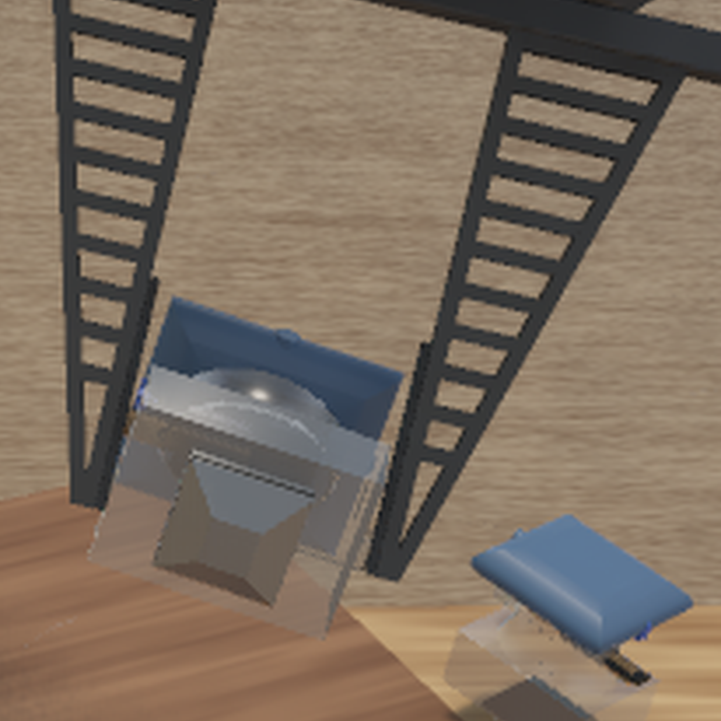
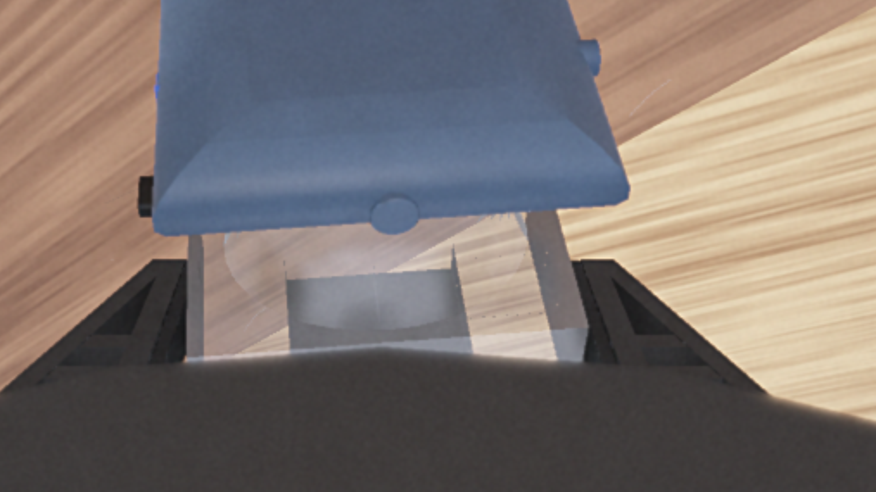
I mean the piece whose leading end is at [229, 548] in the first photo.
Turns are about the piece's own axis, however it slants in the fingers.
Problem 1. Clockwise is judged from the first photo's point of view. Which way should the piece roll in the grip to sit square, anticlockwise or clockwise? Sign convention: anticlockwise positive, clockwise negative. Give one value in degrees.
+5.6
